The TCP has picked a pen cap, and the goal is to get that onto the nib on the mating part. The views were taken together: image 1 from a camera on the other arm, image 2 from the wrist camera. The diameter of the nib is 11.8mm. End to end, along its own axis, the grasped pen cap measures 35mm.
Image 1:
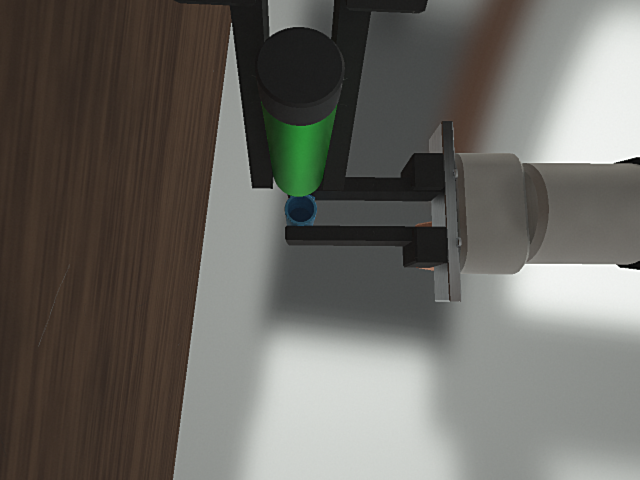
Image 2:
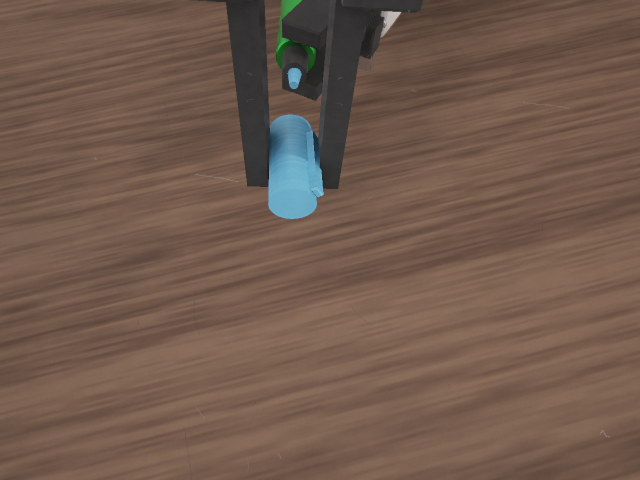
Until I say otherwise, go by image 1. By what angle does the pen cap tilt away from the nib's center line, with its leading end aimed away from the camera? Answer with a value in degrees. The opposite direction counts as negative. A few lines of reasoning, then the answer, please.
Leading end at [300, 208]
30 mm back along its center line: [300, 219]
If it were straight, that would be at [300, 222]
The difference has a component of 3.6 px away from the camera
At about 1.73 px/mm, that's 3.6 / 1.73 = 2.1 mm
Its tail end leans asin(2.1 / 30) = 4° that way, so its leading end points towards the camera
=> -4
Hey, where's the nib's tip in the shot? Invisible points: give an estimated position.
[297, 189]
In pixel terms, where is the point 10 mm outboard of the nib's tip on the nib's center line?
[297, 196]
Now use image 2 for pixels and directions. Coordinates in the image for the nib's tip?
[293, 85]
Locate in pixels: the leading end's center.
[290, 131]
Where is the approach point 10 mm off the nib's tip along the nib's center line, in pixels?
[292, 100]
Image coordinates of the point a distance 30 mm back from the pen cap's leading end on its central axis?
[292, 193]
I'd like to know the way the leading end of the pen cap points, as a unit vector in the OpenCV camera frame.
[-0.05, -0.84, 0.53]
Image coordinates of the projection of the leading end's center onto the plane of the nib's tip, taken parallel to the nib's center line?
[293, 82]
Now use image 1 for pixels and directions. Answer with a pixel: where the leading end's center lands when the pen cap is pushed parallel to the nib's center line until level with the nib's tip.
[301, 189]
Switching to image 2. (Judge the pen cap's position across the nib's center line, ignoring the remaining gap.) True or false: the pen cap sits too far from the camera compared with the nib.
False
